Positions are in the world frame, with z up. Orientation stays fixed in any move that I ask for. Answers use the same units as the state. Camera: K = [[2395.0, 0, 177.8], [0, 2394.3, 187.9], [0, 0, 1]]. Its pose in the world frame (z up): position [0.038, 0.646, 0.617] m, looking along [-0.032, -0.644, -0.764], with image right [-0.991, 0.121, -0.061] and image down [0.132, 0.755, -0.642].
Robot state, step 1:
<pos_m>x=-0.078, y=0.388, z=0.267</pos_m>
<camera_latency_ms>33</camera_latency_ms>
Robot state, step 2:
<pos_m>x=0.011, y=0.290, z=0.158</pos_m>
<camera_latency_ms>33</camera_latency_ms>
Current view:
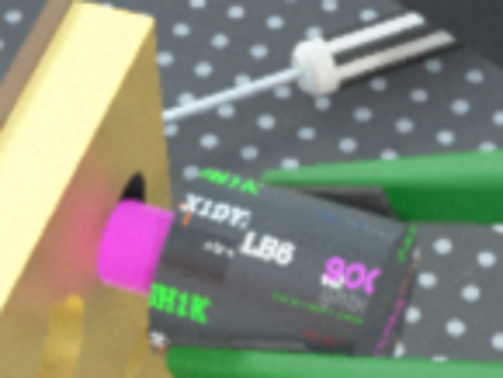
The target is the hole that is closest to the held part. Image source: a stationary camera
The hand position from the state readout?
x=0.011, y=0.290, z=0.158

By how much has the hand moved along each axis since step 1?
x=0.089, y=-0.098, z=-0.109
